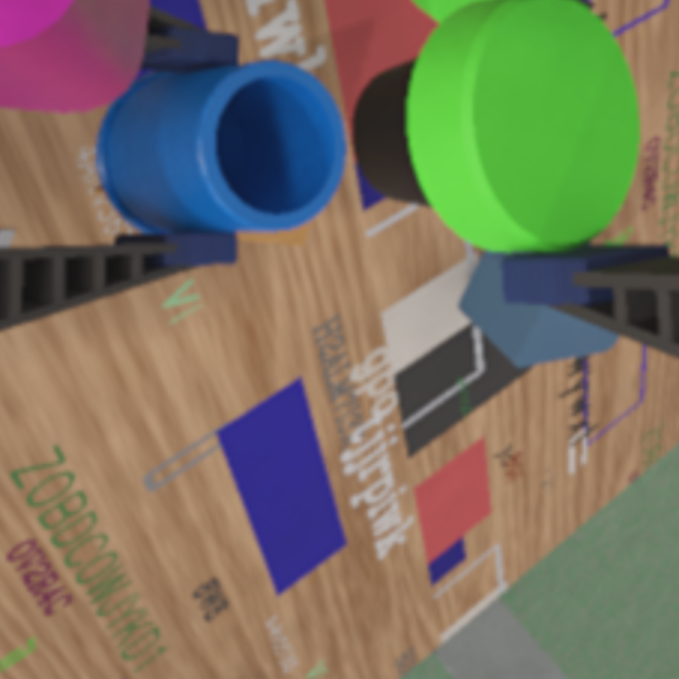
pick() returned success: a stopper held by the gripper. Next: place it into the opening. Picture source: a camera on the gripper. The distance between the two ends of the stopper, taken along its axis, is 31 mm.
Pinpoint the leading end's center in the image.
(406, 134)
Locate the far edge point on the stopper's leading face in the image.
(456, 129)
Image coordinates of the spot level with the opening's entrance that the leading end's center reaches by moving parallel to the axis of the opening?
(212, 153)
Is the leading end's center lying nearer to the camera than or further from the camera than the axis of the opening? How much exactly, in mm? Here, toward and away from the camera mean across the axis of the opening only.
13.2 mm nearer
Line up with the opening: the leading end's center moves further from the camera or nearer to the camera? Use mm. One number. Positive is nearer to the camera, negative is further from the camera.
-13.2
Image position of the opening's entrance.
(277, 145)
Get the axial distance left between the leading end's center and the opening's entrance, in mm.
50.3
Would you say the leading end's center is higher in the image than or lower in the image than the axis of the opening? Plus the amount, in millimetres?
0.3 mm lower
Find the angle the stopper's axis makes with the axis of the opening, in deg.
0
